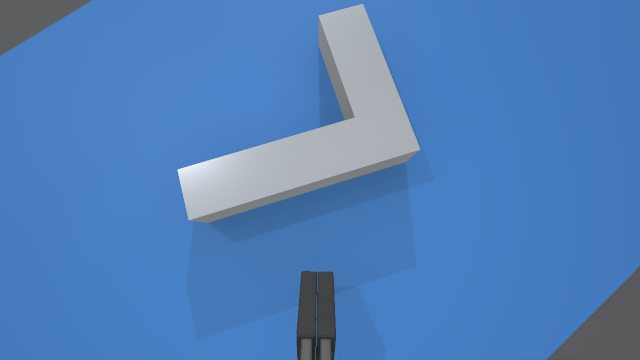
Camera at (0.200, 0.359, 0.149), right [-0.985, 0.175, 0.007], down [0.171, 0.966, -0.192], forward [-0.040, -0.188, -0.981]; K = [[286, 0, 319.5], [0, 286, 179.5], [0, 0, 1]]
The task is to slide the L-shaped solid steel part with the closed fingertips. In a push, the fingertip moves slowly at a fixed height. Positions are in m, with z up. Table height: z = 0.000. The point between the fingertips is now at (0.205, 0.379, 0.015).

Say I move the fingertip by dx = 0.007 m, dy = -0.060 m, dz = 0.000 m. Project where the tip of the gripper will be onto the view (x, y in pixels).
(280, 158)

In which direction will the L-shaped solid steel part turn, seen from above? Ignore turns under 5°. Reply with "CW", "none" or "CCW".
CW
